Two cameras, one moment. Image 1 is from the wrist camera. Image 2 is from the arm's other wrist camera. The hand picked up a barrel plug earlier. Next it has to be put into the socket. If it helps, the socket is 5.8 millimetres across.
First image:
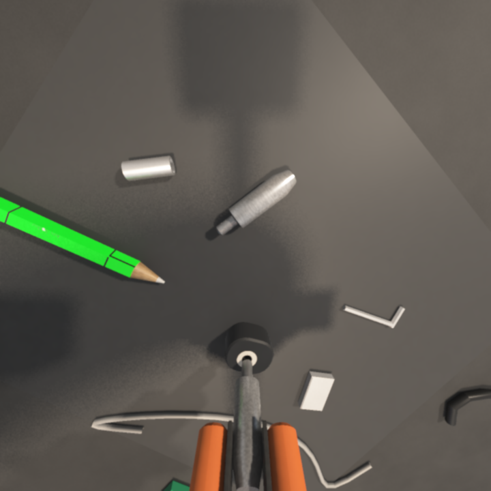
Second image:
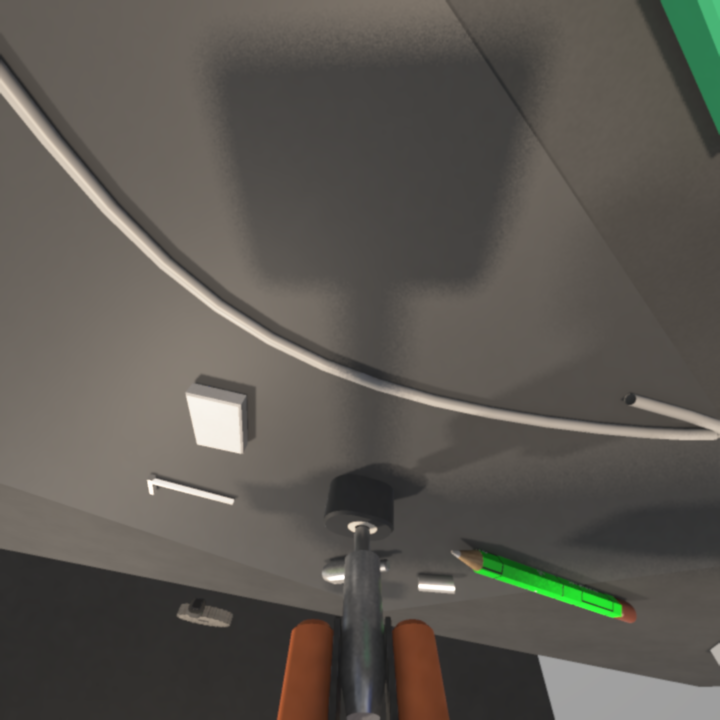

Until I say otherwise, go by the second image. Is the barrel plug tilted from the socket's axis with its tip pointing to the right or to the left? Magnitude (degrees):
5 deg left

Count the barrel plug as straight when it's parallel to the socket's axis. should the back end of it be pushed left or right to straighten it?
left

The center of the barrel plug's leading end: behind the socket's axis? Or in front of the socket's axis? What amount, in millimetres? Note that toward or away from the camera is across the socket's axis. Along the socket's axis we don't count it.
1 mm in front

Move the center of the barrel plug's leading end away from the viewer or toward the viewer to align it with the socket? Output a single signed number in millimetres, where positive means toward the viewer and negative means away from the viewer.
-1

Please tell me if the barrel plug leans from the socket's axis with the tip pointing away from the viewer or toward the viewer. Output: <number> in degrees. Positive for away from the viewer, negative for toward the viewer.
13

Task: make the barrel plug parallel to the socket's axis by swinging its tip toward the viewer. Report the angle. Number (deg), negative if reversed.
13
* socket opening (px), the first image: (246, 359)
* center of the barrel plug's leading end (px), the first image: (247, 361)
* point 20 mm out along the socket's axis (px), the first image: (251, 395)
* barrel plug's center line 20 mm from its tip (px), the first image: (247, 404)
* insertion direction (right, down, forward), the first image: [-0.09, -0.23, 0.97]
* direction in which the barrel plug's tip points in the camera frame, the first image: [0.00, -0.44, 0.90]
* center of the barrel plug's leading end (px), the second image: (362, 528)
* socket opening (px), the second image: (362, 527)
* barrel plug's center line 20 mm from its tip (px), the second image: (362, 592)
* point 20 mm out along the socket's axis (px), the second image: (356, 595)
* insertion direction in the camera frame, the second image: [0.09, -0.63, 0.77]
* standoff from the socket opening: 1 mm
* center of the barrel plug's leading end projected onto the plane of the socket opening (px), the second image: (362, 527)
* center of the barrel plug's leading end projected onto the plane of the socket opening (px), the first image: (246, 360)
